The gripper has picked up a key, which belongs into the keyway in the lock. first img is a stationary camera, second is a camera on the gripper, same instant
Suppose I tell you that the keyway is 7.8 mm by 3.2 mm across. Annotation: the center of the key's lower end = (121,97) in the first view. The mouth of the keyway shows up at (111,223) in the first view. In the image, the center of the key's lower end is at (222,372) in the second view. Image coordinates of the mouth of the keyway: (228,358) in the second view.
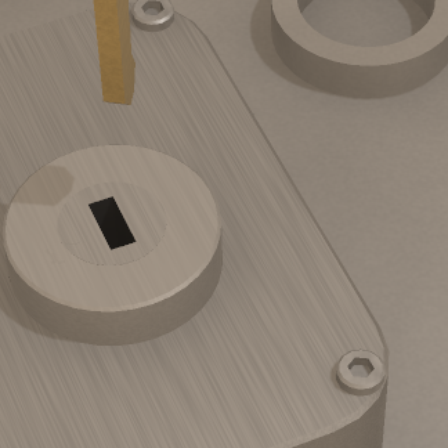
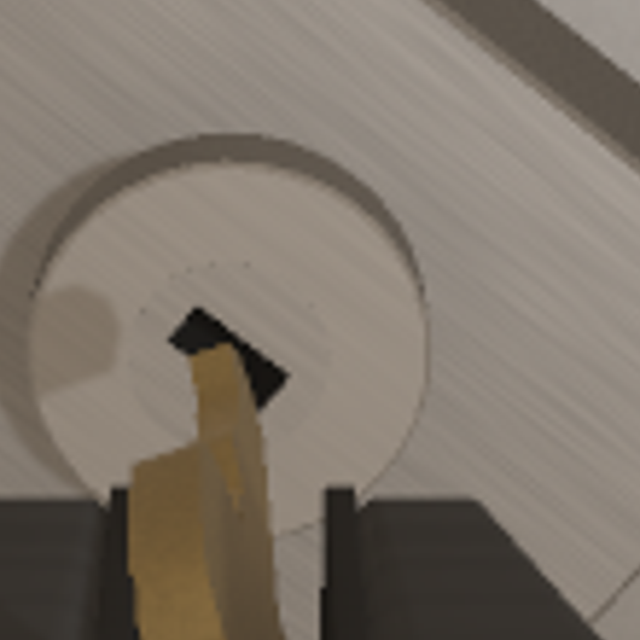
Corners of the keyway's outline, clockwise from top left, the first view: (87,204), (112,196), (136,241), (110,250)
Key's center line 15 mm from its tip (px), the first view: (113,2)
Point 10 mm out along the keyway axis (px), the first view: (106,167)
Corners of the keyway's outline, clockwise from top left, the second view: (197,304), (291,376), (260,412), (165,341)
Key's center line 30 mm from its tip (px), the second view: (234,591)
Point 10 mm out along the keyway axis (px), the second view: (228,413)
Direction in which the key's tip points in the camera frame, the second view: [-0.02, -0.36, 0.93]
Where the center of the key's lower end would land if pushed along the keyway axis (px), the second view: (223,283)
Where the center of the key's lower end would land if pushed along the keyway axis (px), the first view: (130,193)

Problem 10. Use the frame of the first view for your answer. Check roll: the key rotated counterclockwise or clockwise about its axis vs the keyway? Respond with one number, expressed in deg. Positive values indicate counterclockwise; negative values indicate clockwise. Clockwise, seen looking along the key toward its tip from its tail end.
-32

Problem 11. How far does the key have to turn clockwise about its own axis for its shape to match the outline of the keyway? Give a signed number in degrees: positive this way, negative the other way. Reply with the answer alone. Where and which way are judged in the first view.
-32

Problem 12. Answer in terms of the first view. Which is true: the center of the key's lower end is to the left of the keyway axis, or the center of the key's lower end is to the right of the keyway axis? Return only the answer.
Right

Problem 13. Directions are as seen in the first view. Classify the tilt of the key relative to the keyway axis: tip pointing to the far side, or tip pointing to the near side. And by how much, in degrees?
Far side, 2°

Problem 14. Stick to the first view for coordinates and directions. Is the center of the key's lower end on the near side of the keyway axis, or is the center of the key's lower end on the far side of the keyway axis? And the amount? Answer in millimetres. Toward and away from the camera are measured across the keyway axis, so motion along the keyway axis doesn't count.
Far side, 4.4 mm
